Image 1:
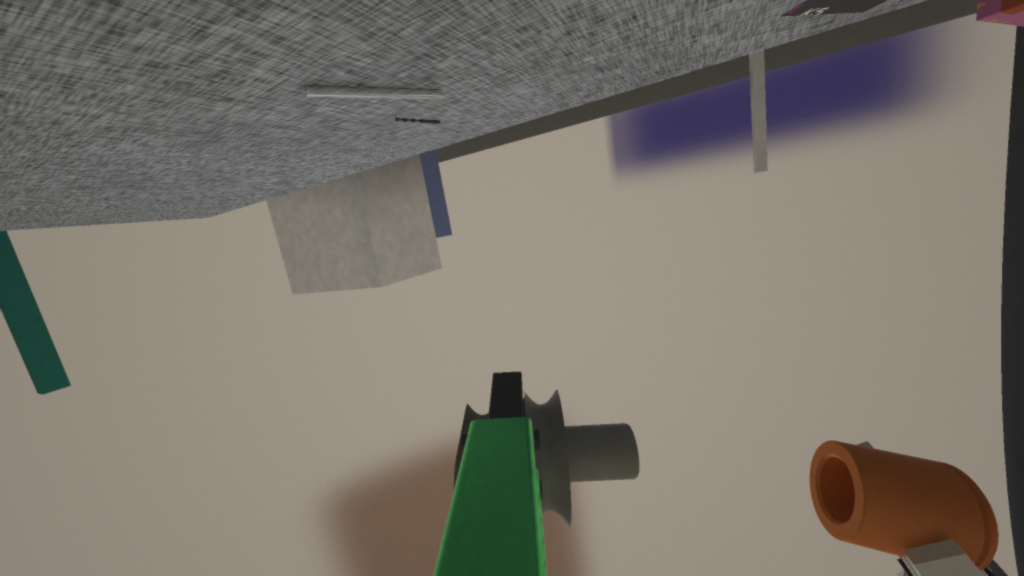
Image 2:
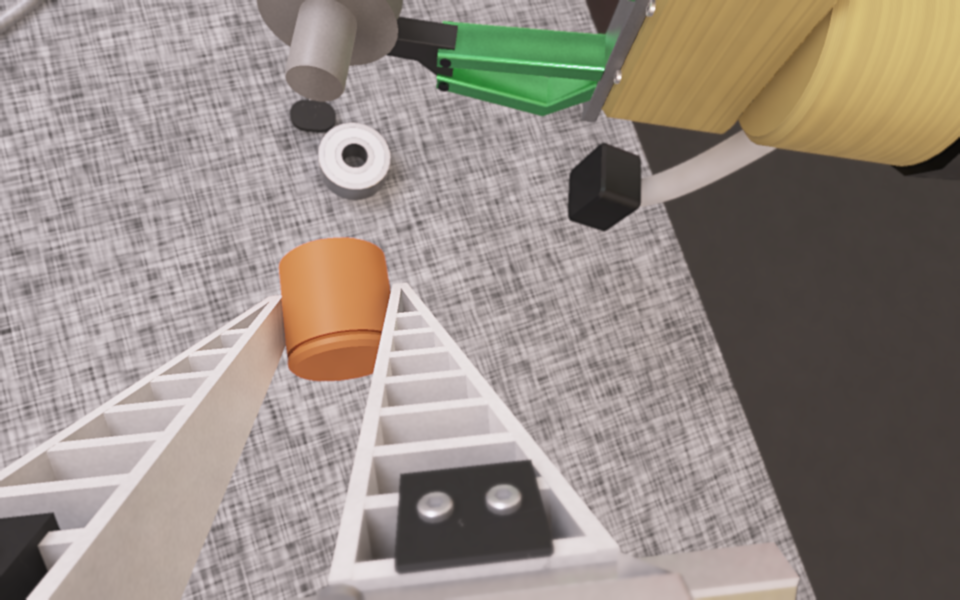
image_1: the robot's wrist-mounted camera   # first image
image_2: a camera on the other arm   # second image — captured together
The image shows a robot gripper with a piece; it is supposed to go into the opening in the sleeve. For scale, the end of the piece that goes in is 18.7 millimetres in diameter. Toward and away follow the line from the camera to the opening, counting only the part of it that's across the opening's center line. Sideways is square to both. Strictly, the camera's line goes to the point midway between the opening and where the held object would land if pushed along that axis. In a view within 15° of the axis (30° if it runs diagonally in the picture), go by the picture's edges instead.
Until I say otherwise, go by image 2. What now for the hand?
Swing the piece's tail end 16 degrees left and 7 degrees away from the camera, pivoting on its tip. Shift the piece 1.5 mm left and 2.6 mm away from the camera. Then guide it straight in.
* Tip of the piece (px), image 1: (631, 450)
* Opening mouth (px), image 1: (833, 487)
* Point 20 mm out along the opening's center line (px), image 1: (762, 471)
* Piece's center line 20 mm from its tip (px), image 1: (576, 452)
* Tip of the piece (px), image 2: (314, 84)
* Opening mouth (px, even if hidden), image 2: (332, 263)
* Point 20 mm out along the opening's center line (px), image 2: (325, 202)
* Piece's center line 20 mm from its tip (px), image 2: (325, 32)
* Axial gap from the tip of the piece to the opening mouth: 62.1 mm
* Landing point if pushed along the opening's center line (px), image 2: (337, 258)
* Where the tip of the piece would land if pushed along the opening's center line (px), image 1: (833, 497)
